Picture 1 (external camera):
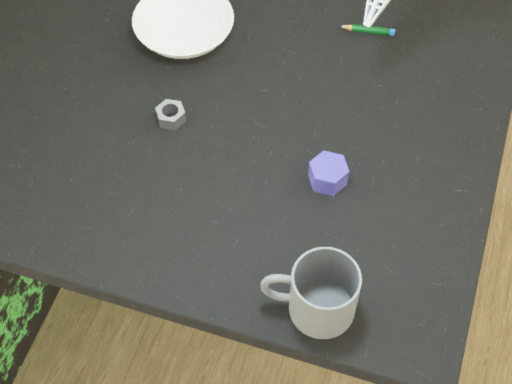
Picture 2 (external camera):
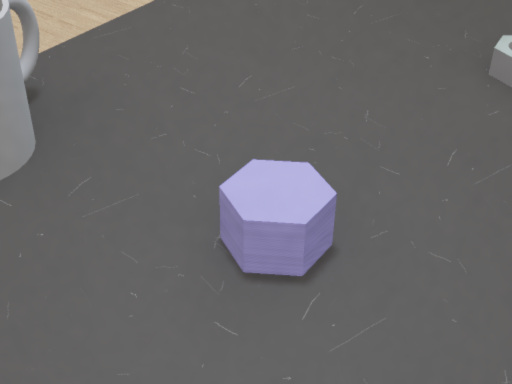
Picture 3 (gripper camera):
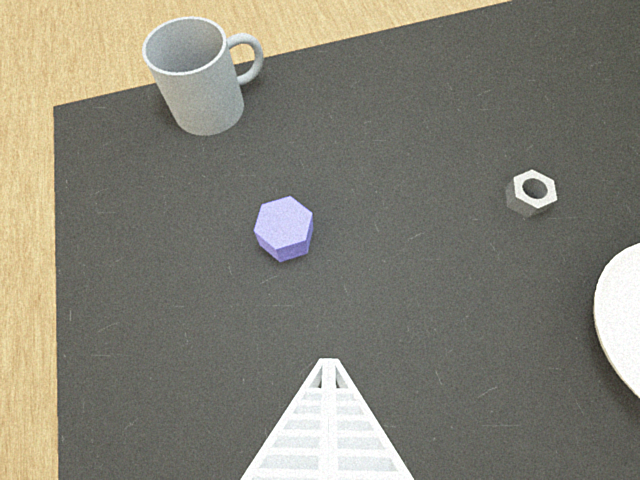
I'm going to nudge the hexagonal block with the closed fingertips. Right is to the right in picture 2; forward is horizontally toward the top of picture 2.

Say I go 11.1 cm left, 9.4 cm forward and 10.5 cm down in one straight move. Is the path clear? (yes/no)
yes
